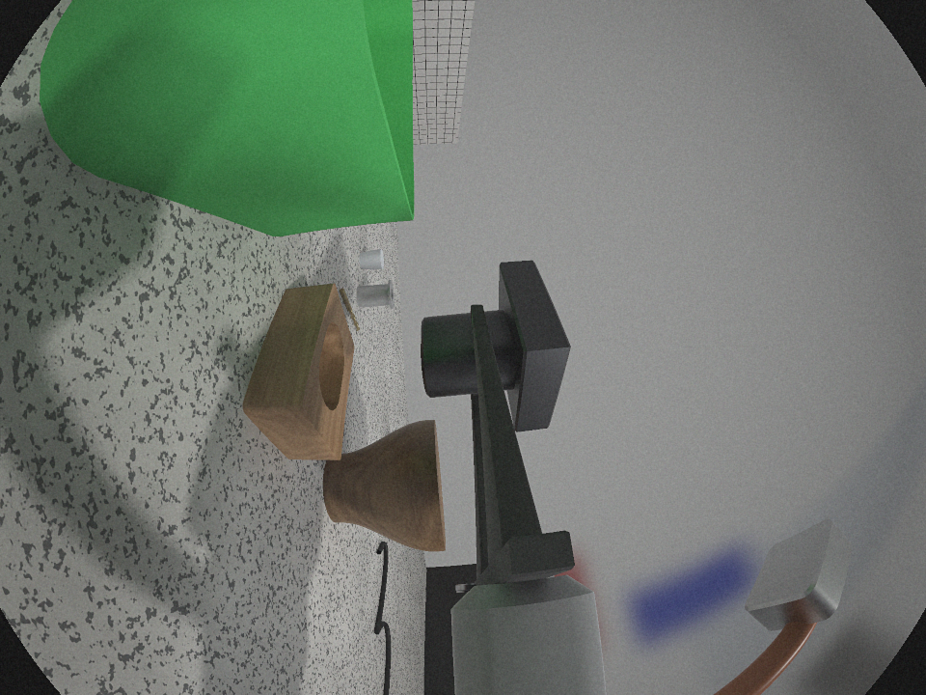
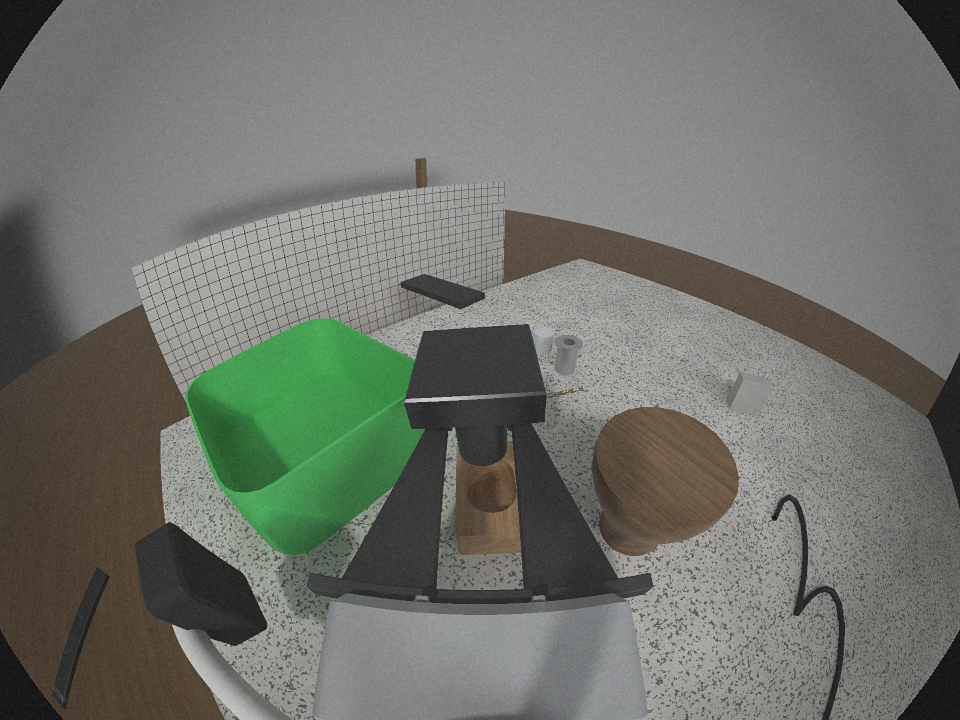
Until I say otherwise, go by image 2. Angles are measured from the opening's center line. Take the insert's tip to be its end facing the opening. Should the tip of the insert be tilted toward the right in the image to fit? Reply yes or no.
no
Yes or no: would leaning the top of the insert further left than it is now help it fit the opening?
no
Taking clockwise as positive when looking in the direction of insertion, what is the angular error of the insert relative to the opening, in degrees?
2°
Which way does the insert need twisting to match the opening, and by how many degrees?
Counterclockwise, 2°
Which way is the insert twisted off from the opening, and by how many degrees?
Clockwise, 2°
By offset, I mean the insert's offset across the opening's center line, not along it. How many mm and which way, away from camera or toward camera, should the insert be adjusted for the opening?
2.9 mm away from the camera.
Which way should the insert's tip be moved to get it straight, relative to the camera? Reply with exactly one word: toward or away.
toward
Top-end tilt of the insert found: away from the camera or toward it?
The top end is tilted 2° toward the camera.
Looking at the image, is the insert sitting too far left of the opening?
Yes
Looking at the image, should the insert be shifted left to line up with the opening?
No
